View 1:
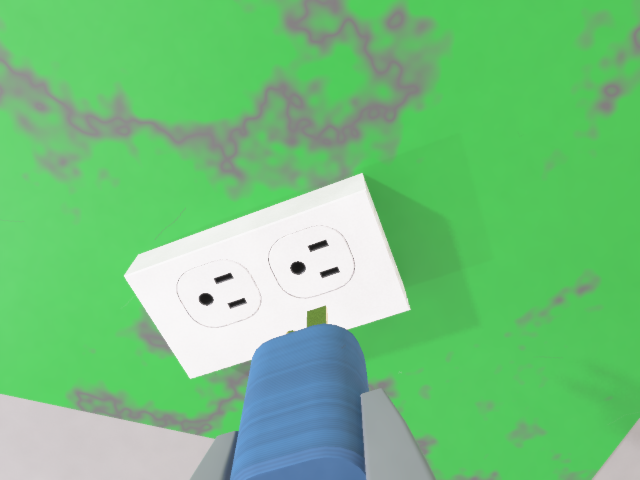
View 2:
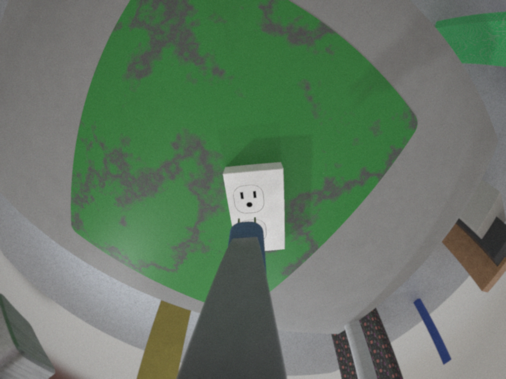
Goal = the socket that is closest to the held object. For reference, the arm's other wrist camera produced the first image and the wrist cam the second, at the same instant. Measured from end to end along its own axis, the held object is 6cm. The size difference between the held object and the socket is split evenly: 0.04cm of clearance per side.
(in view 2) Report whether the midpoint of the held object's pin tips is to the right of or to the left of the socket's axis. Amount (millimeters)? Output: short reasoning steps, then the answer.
Tip at [248, 225], socket at [248, 199]
Gap along the axis ≈ 43.4 mm
Pushed straight in, it lands at [248, 199]
Its miss has a component of 0.0 px to the right
Scale that way ≈ 1.0 px/mm
Offset = 0.0 / 1.0 = 0.0 mm
Answer: 0.0 mm
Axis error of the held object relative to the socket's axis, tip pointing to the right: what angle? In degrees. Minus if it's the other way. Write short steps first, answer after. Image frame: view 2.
Tip at [248, 225]
10 mm back along its center line: [247, 233]
If it were straight, that would be at [247, 233]
The difference has a component of 0.0 px to the right
At about 1.29 px/mm, that's 0.0 / 1.29 = 0.0 mm
Its back end leans asin(0.0 / 10) = 0° that way
Answer: 0
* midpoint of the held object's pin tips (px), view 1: [309, 329]
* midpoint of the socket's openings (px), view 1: [311, 263]
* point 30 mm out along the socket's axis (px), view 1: [310, 306]
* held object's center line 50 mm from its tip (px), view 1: [305, 461]
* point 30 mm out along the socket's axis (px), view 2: [248, 216]
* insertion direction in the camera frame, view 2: [0.00, -0.45, 0.90]
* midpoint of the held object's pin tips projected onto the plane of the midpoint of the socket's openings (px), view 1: [311, 263]
